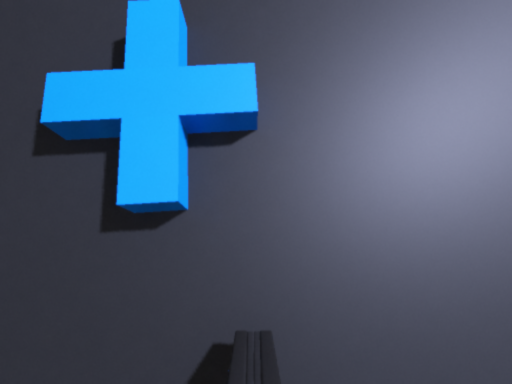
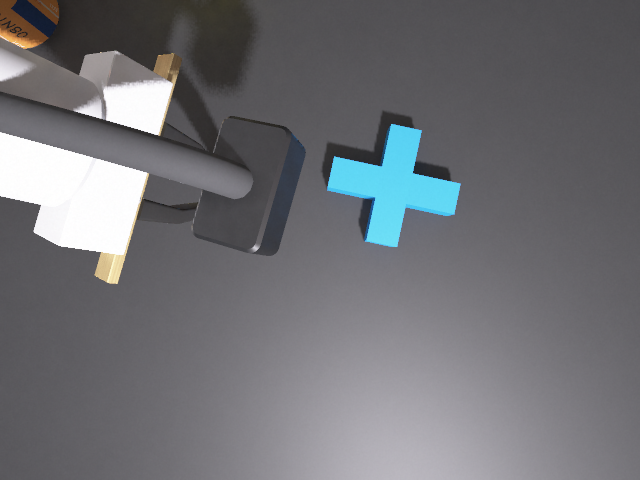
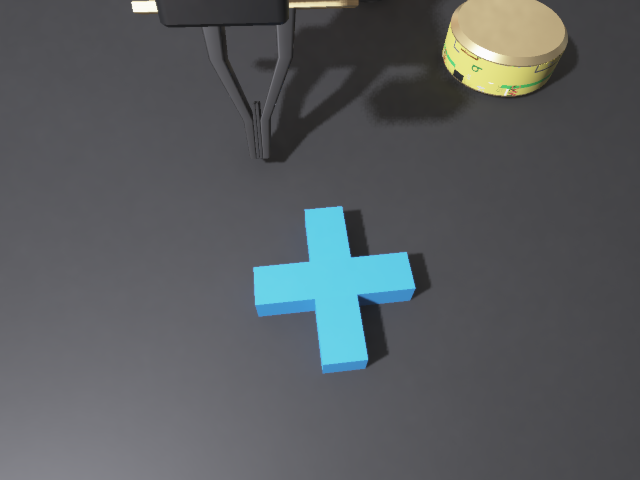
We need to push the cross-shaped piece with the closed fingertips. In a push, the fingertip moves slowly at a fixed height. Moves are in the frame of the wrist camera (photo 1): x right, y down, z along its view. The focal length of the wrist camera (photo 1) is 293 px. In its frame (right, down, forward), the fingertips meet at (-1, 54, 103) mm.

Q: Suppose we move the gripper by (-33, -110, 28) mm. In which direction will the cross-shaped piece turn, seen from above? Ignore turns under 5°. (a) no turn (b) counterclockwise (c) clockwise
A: b

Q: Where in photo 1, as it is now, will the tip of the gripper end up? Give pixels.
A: (179, 68)

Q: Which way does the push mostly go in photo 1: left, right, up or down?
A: up

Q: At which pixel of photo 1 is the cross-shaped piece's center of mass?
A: (157, 102)
